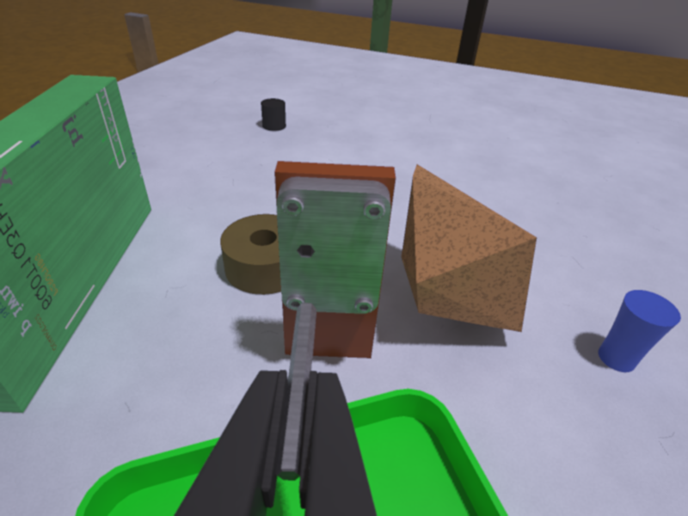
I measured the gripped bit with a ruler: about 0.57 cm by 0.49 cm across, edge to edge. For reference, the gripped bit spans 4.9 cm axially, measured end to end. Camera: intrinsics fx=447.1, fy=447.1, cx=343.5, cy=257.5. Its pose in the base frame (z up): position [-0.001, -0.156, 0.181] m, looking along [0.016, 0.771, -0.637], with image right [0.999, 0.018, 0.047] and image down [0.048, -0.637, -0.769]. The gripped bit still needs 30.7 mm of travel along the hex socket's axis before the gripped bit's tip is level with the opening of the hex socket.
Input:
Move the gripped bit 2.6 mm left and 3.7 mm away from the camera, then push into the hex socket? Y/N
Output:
Yes. It's already straight, so go ahead.
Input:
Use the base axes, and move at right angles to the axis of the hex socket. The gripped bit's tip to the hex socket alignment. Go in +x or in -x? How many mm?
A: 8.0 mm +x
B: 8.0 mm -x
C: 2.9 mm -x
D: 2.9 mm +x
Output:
C
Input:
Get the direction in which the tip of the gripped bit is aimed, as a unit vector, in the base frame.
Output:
[0.00, 1.00, 0.00]
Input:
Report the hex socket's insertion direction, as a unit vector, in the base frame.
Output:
[0.00, 1.00, 0.00]
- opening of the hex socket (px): [305, 251]
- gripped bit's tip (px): [307, 308]
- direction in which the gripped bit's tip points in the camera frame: [0.02, -0.64, 0.77]
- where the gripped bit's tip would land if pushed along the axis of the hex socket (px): [314, 243]
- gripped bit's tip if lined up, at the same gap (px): [297, 315]
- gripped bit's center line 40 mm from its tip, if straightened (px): [292, 437]
